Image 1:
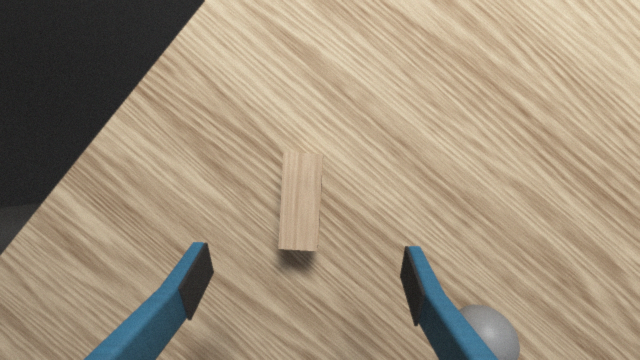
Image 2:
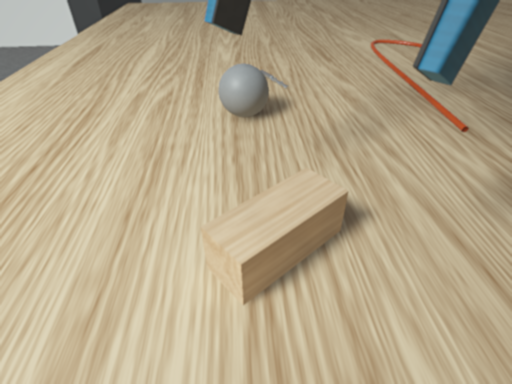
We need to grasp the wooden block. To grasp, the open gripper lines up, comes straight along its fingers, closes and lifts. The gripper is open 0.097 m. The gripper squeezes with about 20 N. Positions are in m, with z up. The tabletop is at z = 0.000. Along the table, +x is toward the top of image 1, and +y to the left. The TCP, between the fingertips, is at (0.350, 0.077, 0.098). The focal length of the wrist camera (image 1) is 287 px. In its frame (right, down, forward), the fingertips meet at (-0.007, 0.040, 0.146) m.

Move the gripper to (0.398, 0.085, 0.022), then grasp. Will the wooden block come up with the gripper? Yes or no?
Yes

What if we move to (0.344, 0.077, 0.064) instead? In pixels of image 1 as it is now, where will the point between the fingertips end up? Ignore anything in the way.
(309, 253)

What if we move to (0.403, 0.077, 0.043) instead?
(311, 159)

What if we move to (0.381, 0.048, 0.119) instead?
(369, 204)

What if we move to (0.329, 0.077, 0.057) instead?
(310, 272)

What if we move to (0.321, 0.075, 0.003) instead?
(316, 258)

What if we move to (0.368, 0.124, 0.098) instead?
(212, 225)

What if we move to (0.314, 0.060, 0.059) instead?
(336, 297)

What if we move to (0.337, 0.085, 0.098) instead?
(288, 286)
